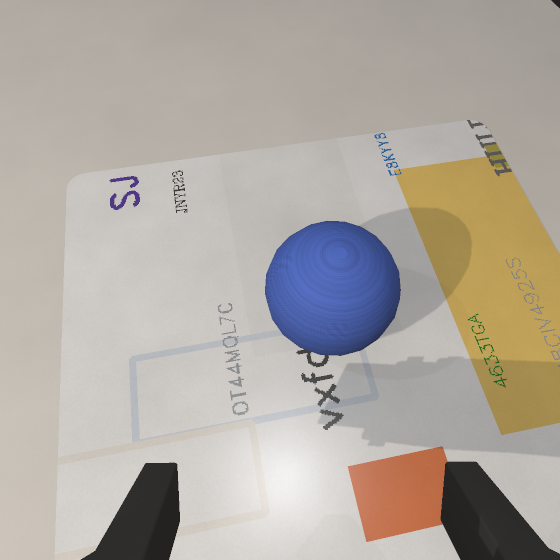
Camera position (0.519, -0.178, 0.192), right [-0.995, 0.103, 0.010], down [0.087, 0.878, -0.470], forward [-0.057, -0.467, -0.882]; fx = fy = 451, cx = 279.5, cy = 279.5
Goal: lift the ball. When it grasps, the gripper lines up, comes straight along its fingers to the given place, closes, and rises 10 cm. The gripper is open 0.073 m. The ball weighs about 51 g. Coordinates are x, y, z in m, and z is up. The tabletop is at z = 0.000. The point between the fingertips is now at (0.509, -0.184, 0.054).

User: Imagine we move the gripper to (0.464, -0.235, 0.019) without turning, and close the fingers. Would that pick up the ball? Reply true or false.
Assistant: false

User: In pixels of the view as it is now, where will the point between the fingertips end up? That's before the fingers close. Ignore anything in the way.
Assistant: (396, 345)

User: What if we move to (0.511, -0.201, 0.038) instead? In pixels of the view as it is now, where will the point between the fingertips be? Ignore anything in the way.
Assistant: (294, 439)

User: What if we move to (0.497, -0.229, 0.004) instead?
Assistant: (315, 378)

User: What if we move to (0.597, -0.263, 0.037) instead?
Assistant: (50, 294)
